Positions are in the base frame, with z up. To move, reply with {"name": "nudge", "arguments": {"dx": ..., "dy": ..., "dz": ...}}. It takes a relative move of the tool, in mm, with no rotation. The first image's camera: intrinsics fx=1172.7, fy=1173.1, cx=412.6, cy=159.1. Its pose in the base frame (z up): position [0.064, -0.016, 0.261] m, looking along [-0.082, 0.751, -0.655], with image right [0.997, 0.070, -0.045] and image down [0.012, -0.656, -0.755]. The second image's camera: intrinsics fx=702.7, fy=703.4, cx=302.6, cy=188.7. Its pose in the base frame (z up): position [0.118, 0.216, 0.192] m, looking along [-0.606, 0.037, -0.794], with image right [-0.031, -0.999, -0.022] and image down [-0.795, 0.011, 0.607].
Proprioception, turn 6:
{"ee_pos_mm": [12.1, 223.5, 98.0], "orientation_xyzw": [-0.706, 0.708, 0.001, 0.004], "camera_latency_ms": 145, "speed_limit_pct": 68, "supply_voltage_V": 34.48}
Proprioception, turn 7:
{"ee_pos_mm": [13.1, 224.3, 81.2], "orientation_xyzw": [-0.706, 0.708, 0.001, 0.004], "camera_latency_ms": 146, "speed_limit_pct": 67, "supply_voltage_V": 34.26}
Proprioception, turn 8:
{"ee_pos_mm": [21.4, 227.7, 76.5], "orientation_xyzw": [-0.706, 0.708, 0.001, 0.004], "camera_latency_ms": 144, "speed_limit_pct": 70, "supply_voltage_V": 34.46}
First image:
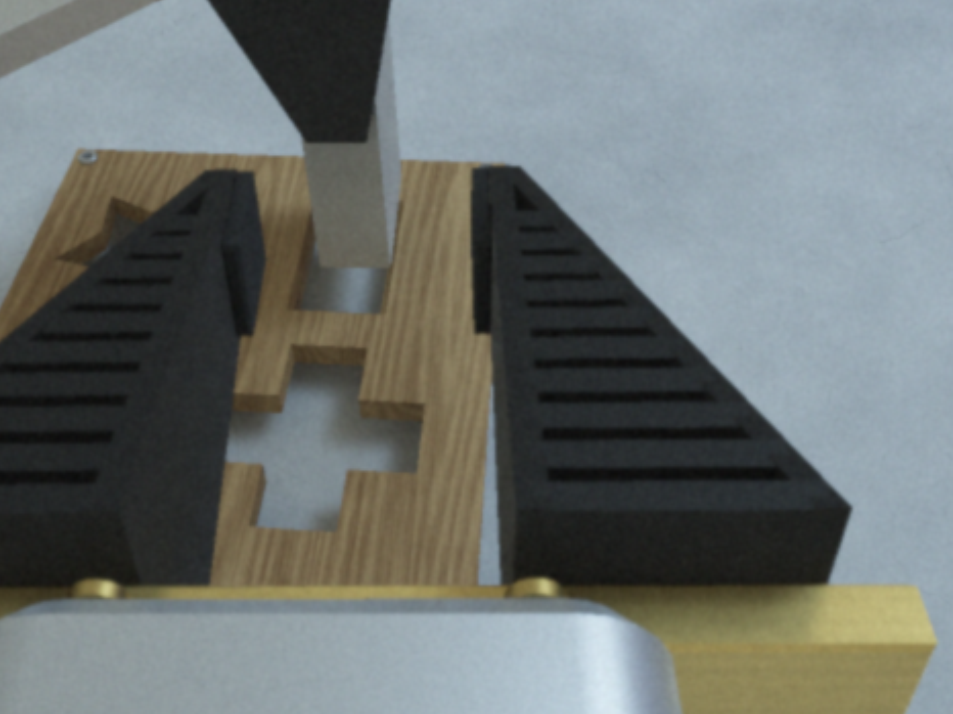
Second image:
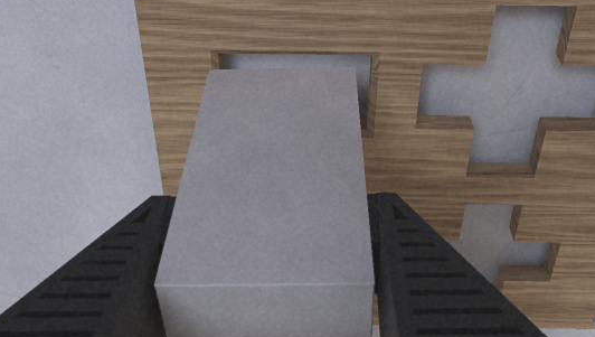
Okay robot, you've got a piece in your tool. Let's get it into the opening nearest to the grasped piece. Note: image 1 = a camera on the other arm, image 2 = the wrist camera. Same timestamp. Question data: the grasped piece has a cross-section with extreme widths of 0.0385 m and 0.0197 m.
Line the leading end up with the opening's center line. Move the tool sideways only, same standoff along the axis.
{"name": "nudge", "arguments": {"dx": -4.9, "dy": -2.6, "dz": 0.0}}
